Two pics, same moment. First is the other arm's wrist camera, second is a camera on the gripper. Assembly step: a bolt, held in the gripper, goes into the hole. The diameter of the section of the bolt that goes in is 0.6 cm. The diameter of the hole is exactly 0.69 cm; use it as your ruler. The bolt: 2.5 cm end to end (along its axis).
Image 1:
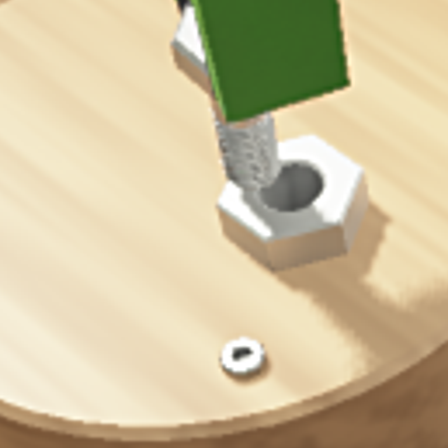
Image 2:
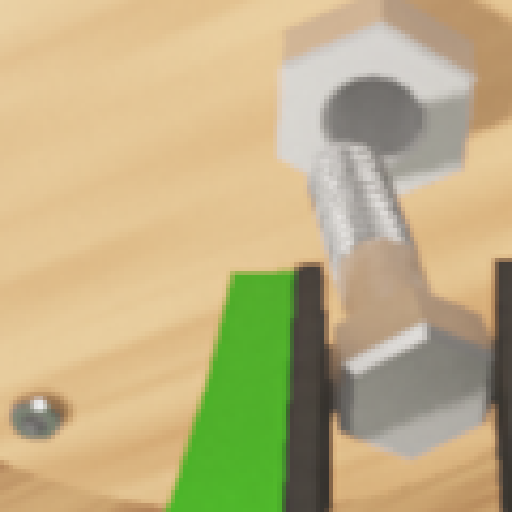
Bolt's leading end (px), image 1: (252, 167)
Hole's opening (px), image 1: (290, 184)
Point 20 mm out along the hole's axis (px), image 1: (258, 42)
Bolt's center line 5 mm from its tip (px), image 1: (247, 141)
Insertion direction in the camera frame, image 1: [0.01, 0.67, 0.74]
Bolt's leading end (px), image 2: (346, 174)
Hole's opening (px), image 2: (374, 121)
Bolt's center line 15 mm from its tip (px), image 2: (388, 303)
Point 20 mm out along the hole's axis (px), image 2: (365, 299)
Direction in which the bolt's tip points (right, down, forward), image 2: [-0.18, -0.56, 0.81]
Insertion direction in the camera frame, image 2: [0.04, -0.58, 0.81]
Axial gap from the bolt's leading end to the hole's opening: 0.2 cm
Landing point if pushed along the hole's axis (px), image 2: (347, 158)
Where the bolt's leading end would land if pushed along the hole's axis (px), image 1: (255, 181)

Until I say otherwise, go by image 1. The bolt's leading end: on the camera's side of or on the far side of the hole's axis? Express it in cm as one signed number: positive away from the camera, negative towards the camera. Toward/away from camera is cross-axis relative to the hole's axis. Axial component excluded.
0.2

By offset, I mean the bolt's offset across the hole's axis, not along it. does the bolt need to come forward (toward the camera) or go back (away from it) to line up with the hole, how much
forward, 2 mm

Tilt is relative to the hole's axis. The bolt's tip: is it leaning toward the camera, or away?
away

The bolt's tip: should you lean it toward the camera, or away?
toward

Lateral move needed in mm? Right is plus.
3 mm

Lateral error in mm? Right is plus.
-3 mm
